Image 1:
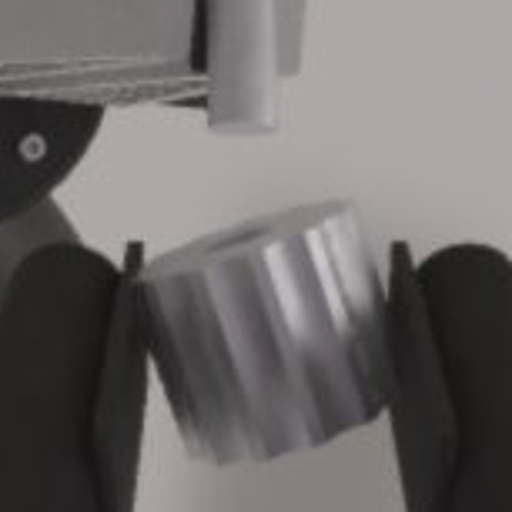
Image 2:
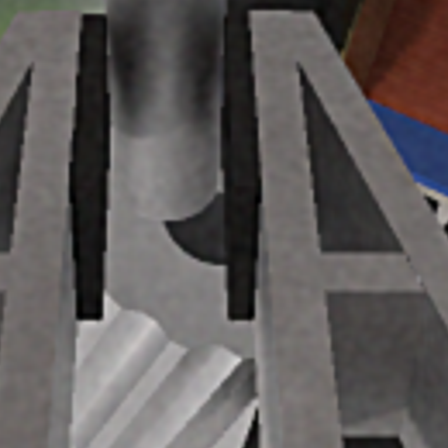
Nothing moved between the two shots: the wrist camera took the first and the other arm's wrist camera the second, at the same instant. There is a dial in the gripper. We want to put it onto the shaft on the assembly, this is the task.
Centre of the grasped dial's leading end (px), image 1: (238, 238)
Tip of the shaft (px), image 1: (242, 129)
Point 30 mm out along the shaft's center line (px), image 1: (242, 417)
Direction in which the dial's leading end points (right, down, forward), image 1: [-0.32, -0.94, -0.15]
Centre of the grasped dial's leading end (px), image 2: (207, 224)
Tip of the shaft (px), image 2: (166, 178)
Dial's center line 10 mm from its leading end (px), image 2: (158, 290)
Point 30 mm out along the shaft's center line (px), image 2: (168, 384)
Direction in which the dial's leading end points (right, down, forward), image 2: [0.39, -0.58, -0.72]
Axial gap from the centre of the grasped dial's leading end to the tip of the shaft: 12.1 mm
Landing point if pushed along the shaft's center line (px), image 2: (210, 127)
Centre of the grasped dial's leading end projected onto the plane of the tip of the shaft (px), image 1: (238, 118)
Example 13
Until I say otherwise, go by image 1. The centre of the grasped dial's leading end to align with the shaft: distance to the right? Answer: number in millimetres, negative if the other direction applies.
+0.3
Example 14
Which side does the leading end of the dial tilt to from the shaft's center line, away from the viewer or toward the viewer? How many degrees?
Toward, 14°
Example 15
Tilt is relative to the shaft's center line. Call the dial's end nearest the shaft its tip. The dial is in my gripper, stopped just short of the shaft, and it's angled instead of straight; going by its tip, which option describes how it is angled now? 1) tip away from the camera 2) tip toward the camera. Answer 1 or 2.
2
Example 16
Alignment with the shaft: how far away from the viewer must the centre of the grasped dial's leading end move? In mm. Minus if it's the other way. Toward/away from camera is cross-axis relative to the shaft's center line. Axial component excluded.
+5.5
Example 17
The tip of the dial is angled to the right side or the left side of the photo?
It is angled to the left side.
